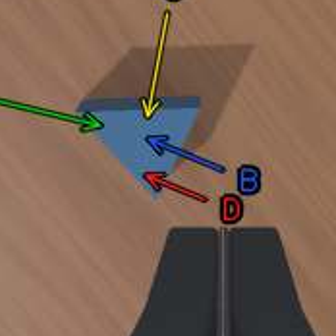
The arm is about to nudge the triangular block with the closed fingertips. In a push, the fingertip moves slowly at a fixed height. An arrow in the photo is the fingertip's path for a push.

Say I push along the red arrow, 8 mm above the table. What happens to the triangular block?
It slides, and turns clockwise by about 35° (seen from above).

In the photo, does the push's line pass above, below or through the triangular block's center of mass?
Below it

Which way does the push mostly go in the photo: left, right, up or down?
left

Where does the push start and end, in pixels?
From (205, 199) to (146, 175)
